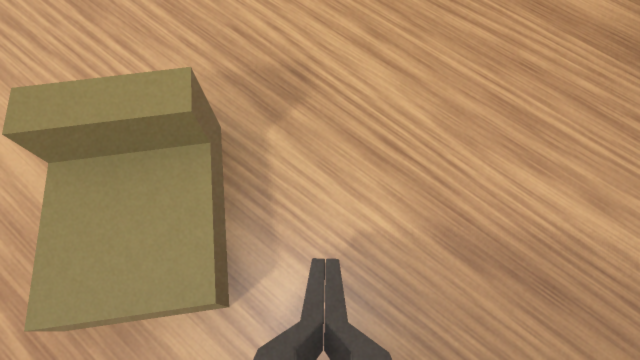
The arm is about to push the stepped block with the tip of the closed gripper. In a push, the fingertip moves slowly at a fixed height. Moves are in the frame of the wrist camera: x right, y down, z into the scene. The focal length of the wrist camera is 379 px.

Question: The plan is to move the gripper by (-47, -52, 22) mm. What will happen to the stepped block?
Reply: It slides, and turns counterclockwise by about 15° (seen from above).
